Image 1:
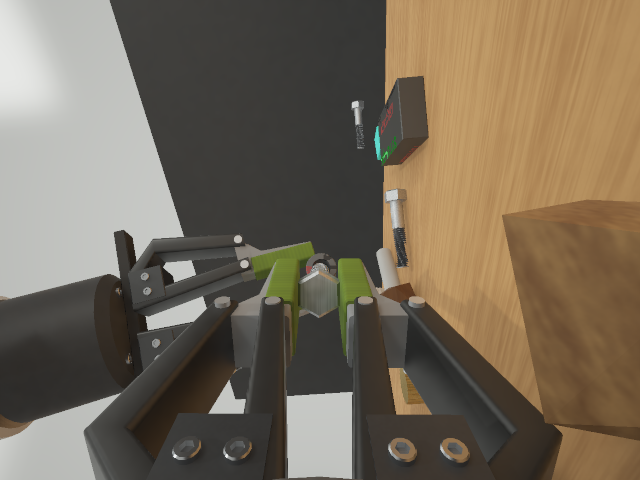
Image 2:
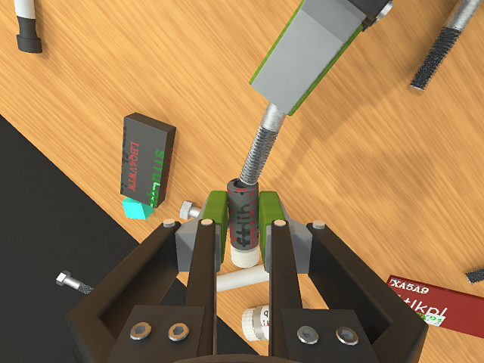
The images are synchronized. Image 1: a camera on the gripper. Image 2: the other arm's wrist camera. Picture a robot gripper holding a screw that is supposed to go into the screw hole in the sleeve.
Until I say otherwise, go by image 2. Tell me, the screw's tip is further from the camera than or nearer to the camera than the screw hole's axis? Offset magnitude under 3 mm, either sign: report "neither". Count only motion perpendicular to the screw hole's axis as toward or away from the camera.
neither
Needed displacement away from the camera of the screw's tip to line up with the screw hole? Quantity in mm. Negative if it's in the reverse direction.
1.7
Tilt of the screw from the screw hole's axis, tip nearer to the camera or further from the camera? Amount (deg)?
8° further
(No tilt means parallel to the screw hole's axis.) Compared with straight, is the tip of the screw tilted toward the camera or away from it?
The tip is tilted 8° away from the camera.
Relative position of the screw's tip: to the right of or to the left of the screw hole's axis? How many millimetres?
2.7 mm right
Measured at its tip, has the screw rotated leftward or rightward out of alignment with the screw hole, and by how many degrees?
Leftward, 21°
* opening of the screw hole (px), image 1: [321, 267]
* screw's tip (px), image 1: [319, 271]
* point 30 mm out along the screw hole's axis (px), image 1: [321, 251]
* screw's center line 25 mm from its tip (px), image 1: [319, 279]
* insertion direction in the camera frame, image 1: [0.02, 0.33, 0.94]
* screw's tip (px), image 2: [247, 179]
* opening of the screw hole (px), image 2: [242, 183]
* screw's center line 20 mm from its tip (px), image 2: [261, 146]
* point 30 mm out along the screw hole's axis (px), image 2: [240, 127]
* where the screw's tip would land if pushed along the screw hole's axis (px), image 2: [247, 185]
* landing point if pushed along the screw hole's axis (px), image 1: [319, 273]
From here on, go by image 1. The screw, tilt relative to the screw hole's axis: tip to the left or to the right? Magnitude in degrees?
1° right
